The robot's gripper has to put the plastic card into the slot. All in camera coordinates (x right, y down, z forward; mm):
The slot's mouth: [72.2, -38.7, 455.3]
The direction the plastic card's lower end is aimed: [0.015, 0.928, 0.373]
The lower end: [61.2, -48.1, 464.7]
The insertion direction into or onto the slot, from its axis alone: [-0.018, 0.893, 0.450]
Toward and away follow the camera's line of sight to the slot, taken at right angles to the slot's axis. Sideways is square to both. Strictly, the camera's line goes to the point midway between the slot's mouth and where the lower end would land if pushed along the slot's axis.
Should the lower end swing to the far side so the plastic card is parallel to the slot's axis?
Yes
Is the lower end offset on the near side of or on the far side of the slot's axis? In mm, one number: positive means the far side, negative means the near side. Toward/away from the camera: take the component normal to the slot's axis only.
11
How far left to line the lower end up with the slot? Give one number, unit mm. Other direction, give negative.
-13
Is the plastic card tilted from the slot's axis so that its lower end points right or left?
Right
